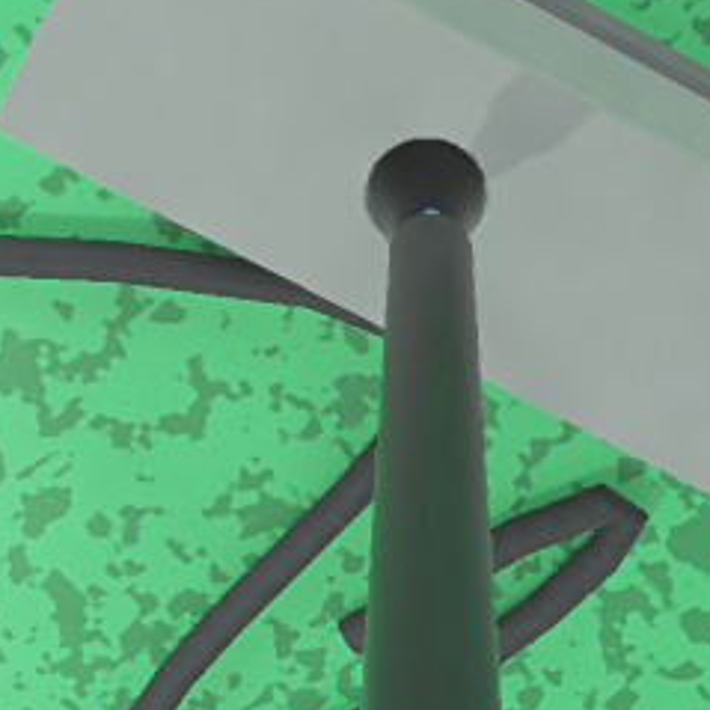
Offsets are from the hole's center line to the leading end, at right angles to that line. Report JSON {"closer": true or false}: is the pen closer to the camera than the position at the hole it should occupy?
{"closer": false}
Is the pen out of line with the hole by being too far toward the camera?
No
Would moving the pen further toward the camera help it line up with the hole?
Yes
